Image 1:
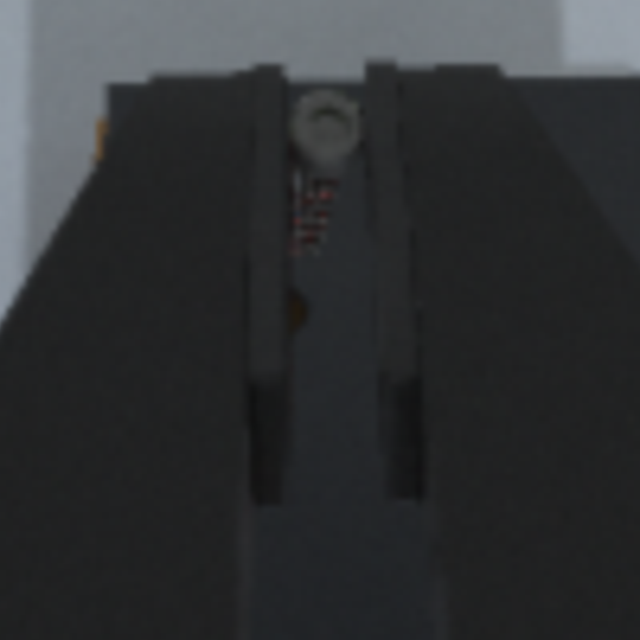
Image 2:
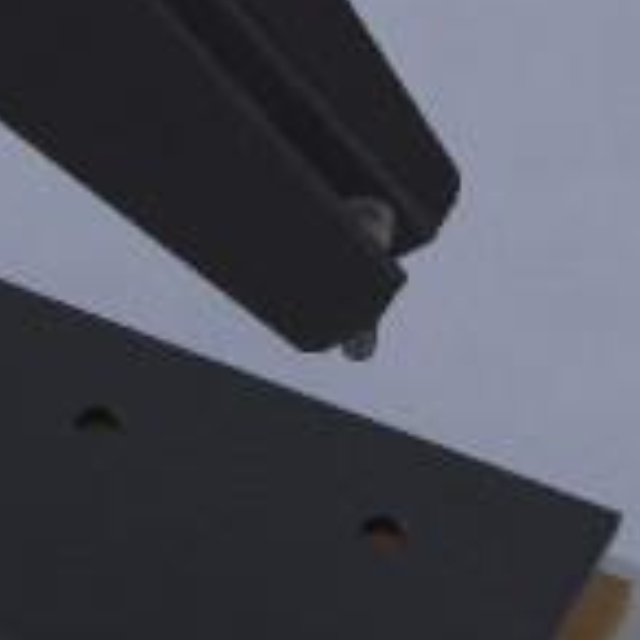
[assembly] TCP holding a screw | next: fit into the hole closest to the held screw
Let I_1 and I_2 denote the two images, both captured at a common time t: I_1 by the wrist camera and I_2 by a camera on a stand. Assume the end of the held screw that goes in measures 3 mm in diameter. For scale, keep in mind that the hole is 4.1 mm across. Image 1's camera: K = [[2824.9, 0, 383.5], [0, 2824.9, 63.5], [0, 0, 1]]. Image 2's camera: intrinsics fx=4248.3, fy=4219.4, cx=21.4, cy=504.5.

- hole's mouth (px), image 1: (278, 308)
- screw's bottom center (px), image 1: (299, 236)
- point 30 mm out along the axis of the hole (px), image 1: (264, 150)
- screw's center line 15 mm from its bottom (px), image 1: (323, 145)
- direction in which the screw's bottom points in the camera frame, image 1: [-0.12, 0.42, 0.90]
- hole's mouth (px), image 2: (383, 530)
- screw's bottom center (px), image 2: (358, 349)
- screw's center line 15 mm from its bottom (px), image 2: (363, 239)
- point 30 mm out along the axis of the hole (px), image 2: (409, 297)
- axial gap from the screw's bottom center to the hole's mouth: 23.7 mm
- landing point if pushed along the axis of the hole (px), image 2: (339, 531)
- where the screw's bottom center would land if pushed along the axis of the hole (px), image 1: (306, 353)
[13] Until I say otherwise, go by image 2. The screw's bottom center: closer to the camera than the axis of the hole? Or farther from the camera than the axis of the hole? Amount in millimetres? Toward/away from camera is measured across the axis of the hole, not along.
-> closer, 0.7 mm
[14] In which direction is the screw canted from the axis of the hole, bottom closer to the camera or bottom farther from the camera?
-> farther
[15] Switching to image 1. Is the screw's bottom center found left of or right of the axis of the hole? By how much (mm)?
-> right, 1.8 mm
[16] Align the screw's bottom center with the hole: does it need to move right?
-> no
